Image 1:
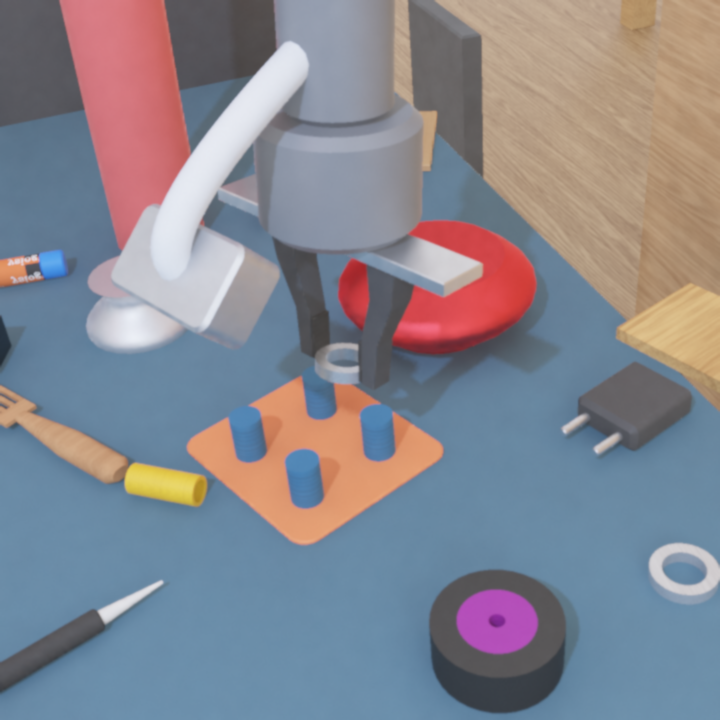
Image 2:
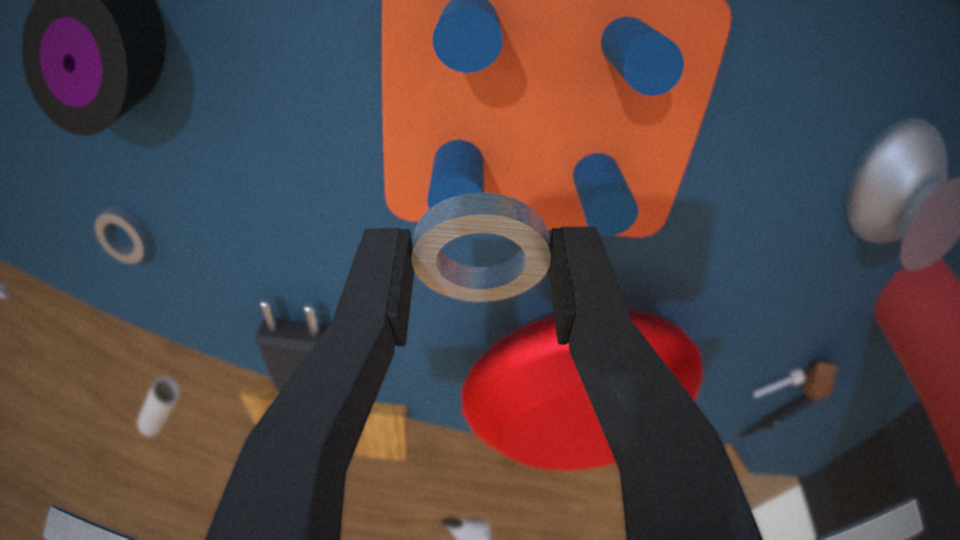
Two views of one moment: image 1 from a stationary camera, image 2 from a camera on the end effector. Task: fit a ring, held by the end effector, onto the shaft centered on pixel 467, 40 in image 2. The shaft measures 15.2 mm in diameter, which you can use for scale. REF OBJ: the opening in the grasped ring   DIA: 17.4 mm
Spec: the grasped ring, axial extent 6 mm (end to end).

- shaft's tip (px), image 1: x=301, y=460
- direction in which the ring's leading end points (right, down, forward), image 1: [-0.04, 0.88, 0.48]
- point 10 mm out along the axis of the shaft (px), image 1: x=299, y=442
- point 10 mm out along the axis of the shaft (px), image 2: x=466, y=52
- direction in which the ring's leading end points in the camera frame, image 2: [-0.01, -0.80, 0.61]
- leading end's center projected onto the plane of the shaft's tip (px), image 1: x=351, y=419
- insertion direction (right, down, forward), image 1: [0.08, 0.80, 0.59]
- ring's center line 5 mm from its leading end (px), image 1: x=345, y=359
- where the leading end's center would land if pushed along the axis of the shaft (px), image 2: x=480, y=169
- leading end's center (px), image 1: x=345, y=369

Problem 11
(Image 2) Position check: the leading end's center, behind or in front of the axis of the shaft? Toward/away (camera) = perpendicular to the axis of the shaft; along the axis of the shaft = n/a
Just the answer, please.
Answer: behind

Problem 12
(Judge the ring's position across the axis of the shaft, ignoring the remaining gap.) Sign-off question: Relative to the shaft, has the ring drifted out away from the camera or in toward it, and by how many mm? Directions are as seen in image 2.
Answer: Out away from the camera, 33 mm
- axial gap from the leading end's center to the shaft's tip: 29 mm

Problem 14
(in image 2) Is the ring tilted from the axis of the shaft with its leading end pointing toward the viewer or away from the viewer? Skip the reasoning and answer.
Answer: toward

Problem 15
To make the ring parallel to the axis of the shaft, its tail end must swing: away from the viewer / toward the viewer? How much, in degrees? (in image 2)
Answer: toward, 10°
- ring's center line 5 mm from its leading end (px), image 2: x=481, y=260
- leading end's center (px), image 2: x=480, y=240

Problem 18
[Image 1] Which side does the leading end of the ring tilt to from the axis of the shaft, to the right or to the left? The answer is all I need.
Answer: left

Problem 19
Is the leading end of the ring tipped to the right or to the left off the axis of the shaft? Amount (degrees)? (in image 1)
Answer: left, 8°

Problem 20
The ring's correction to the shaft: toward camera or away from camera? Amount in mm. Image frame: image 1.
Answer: Toward camera, 23 mm.
